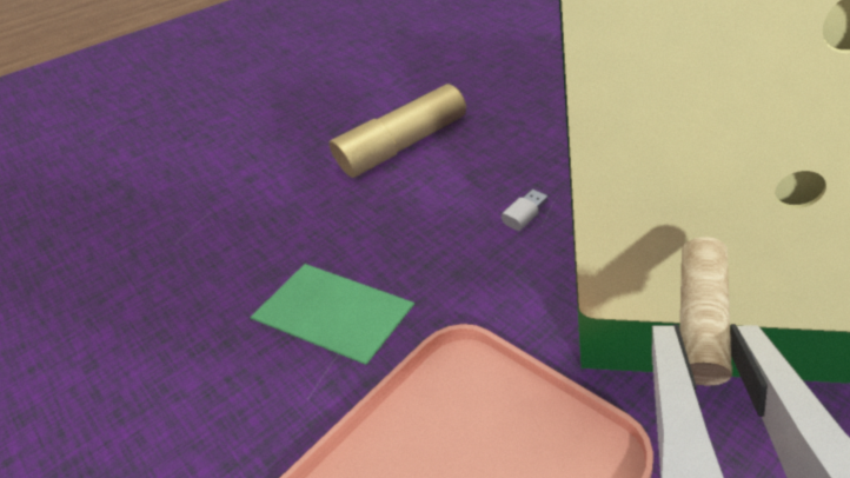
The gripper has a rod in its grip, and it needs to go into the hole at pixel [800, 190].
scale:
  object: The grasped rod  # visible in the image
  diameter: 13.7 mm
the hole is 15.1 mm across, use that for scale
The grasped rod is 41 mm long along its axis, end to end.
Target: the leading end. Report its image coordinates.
(704, 251)
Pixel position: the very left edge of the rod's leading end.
(682, 253)
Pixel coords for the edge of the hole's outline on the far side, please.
(801, 207)
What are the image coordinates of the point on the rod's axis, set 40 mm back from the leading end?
(704, 370)
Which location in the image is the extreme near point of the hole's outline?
(798, 171)
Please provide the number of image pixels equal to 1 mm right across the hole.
3.5
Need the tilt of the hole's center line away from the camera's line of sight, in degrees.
42.4°
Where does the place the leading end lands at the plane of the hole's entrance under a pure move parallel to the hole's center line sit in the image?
(701, 214)
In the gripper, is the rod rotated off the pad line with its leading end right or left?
Right
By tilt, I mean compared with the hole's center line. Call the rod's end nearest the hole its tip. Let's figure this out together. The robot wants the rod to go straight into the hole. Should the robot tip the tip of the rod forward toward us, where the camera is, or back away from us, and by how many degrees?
Back away from us, 5.0 degrees.
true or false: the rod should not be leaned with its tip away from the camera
false
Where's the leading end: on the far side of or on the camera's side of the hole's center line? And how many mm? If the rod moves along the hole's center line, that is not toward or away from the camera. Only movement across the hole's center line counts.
Far side, 2.4 mm
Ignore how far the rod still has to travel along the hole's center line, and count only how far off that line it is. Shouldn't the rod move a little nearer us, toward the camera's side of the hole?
Yes
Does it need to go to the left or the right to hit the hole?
right
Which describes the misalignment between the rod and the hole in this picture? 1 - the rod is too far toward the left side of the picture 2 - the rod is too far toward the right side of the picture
1
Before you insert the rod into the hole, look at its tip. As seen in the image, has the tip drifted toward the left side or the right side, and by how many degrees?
The right side, 3.9 degrees
